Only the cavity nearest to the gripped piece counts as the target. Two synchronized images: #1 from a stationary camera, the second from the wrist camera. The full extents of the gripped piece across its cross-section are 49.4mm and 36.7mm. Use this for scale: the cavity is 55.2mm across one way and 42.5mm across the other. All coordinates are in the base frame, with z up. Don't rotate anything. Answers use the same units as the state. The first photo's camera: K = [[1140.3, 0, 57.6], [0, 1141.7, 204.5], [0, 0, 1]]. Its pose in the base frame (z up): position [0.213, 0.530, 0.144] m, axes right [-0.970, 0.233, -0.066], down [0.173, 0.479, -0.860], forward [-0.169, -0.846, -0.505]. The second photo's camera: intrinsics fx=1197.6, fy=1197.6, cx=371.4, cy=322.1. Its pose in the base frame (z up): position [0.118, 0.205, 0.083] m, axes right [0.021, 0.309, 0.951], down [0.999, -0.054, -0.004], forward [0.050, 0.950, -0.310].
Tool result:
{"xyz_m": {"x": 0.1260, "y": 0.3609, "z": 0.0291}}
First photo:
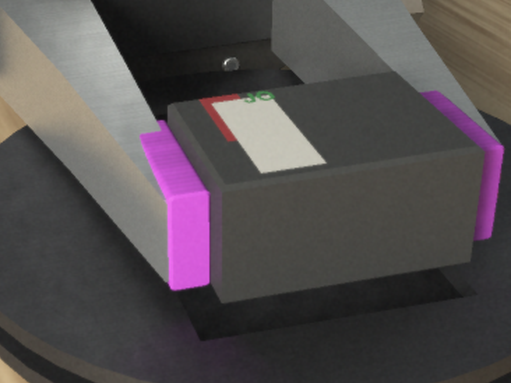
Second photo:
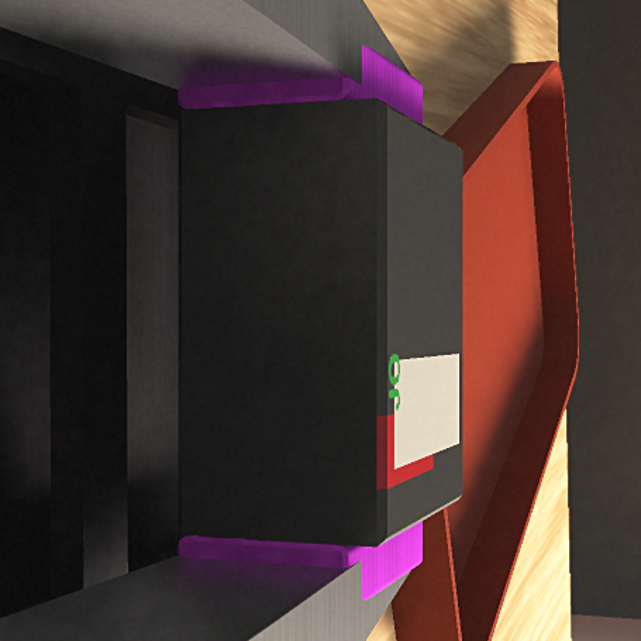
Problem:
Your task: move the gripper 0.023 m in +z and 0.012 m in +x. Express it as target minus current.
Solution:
{"x": 0.0120, "y": 0.0000, "z": 0.0230}
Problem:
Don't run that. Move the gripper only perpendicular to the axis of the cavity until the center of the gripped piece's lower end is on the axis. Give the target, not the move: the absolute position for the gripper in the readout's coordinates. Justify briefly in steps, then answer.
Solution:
Now at {"x": 0.1260, "y": 0.3609, "z": 0.0291}
Move by {"x": 0.0022, "y": 0.0001, "z": 0.0000}
x: 0.1260 + 0.0022 = 0.1282
y: 0.3609 + 0.0001 = 0.3610
z: 0.0291 + 0.0000 = 0.0291
Final answer: {"x": 0.1282, "y": 0.3610, "z": 0.0291}
